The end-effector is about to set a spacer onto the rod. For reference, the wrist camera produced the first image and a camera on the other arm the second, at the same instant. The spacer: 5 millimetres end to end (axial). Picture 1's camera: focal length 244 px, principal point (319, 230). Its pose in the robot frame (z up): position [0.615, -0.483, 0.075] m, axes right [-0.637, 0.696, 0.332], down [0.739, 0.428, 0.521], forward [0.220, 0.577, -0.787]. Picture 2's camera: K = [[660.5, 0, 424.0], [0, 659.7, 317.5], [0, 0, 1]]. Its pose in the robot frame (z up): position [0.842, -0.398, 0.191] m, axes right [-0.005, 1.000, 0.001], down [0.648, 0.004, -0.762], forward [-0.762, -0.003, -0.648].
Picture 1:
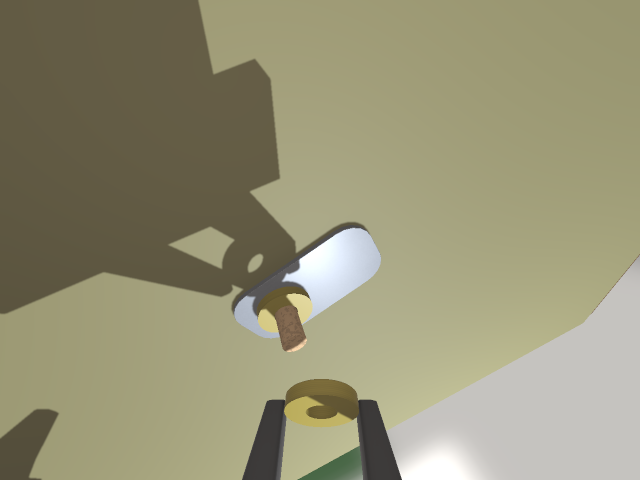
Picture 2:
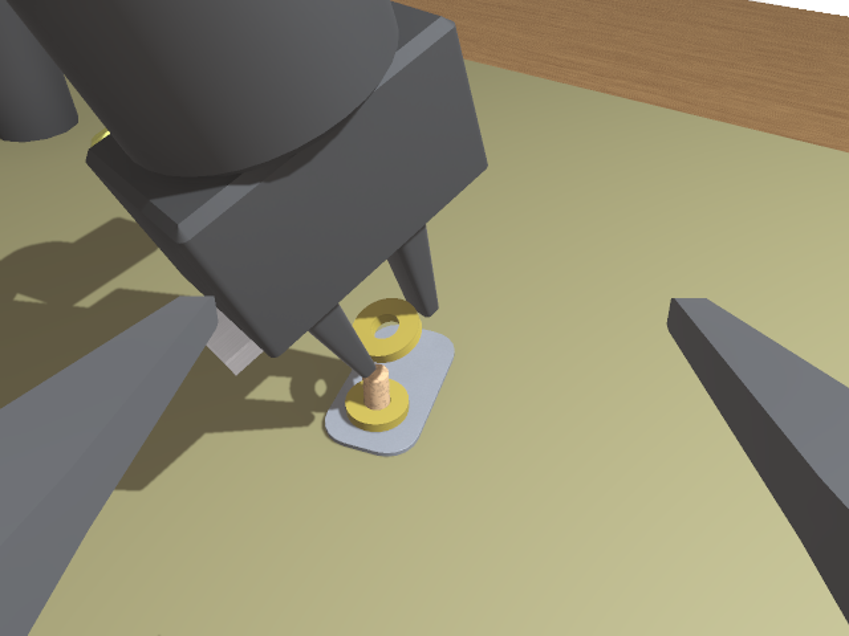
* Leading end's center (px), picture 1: (321, 396)
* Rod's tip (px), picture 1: (294, 343)
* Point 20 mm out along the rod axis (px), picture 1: (310, 399)
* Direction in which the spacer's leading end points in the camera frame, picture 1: [0.00, -0.55, 0.84]
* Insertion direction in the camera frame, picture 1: [-0.33, -0.52, 0.79]
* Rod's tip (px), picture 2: (375, 372)
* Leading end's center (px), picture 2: (388, 333)
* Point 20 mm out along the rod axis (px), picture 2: (372, 331)
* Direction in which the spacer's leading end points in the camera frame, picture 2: [0.25, 0.58, 0.78]
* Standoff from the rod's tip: 18.9 mm
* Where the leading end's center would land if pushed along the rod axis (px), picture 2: (390, 372)
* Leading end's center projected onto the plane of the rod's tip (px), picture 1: (305, 345)
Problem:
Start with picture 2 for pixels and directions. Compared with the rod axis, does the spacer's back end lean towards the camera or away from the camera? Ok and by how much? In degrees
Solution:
12° towards
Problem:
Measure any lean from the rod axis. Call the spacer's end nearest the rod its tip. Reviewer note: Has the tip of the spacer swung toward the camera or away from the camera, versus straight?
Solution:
The tip has swung 12° away from the camera.
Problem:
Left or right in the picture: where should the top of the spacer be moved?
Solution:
Right
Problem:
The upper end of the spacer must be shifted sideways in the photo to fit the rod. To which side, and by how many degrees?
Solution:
Right, 16°
